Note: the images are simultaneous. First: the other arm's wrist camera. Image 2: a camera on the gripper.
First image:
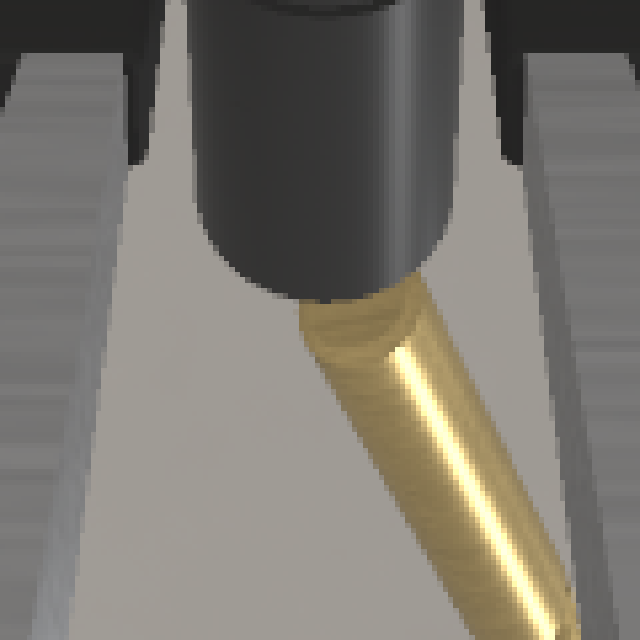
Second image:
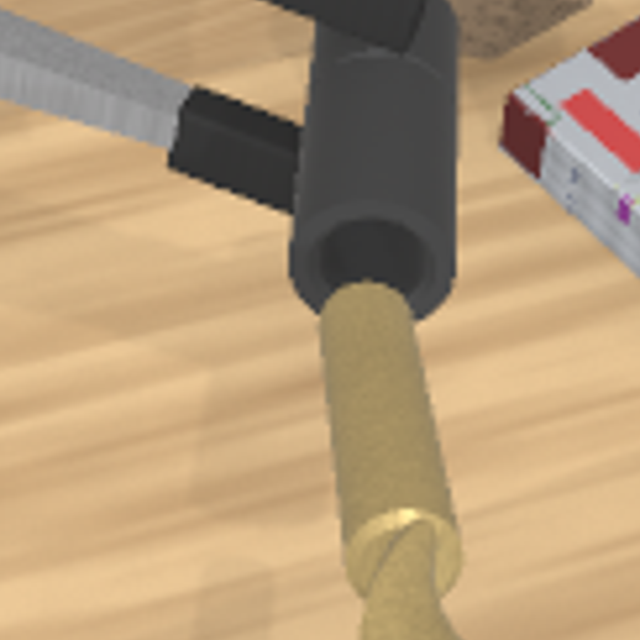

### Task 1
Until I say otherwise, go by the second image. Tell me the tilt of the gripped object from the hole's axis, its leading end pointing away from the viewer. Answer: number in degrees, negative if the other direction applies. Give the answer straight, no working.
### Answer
17
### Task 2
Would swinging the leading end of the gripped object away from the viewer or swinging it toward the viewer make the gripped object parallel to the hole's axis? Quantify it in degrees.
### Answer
toward, 17°
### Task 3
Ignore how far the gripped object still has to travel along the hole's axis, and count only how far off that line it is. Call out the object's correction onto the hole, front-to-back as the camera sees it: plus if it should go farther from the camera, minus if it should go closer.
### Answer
+2.5 mm
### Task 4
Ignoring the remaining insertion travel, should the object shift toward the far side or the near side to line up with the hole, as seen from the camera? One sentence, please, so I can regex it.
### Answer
It should shift toward the far side.
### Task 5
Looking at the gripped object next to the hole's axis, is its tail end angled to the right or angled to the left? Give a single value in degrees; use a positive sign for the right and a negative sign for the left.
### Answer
6
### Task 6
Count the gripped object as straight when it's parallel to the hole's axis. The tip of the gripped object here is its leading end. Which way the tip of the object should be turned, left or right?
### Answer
It should be turned to the right.
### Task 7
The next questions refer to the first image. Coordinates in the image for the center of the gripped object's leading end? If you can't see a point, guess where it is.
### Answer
(356, 295)
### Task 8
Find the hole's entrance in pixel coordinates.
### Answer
(324, 183)
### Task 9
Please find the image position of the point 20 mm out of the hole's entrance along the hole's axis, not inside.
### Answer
(324, 345)
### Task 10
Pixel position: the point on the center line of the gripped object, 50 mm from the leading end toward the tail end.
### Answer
(516, 597)
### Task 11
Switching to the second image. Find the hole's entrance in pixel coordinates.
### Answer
(371, 268)
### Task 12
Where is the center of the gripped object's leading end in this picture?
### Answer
(365, 321)
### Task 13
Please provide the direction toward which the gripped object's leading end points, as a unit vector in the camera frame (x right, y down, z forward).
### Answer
[-0.12, -0.48, 0.87]
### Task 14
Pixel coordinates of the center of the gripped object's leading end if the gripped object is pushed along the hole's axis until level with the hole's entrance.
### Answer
(370, 250)
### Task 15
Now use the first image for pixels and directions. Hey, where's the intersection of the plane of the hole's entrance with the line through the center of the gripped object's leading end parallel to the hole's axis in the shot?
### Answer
(357, 193)
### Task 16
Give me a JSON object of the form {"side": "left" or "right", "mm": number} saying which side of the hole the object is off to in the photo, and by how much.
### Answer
{"side": "right", "mm": 2.4}
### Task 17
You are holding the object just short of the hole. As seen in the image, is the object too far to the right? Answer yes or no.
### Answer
Yes
